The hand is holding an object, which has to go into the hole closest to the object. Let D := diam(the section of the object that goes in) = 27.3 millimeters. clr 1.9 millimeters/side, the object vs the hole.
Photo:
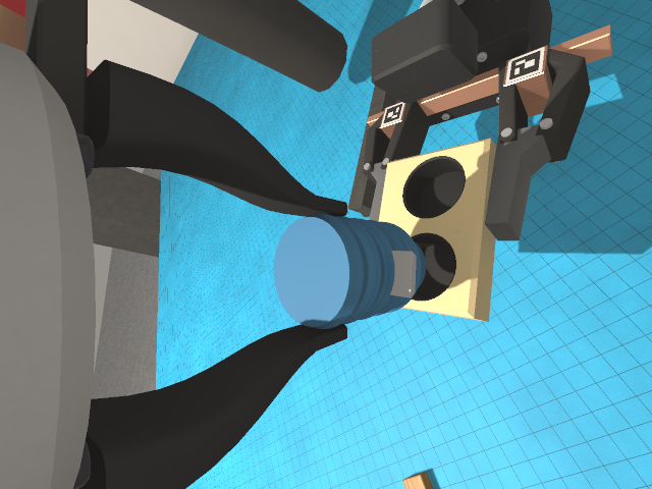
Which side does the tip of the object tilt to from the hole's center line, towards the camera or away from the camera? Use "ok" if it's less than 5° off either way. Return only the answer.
away
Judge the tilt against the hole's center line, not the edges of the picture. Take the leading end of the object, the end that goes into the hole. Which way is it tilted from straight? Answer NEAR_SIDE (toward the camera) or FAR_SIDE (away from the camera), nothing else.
FAR_SIDE
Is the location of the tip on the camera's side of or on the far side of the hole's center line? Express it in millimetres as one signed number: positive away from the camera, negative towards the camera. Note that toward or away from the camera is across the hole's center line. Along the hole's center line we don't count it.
+3.6
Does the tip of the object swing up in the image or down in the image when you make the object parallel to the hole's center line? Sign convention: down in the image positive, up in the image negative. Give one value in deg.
+12
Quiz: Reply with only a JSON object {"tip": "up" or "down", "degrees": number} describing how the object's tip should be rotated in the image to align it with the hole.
{"tip": "down", "degrees": 12}
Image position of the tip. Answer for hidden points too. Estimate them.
[399, 265]
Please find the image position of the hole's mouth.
[421, 266]
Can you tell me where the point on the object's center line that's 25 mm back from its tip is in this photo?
[367, 267]
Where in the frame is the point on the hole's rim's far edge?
[396, 256]
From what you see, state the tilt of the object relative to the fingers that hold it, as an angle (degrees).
6
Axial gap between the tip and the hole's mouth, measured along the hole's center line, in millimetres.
12.0 mm
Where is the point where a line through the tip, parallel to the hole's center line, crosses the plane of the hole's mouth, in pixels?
[412, 270]
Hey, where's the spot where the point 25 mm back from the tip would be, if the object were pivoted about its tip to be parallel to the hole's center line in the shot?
[366, 253]
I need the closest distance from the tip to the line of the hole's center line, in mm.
5.2
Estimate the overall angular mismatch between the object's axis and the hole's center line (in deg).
14
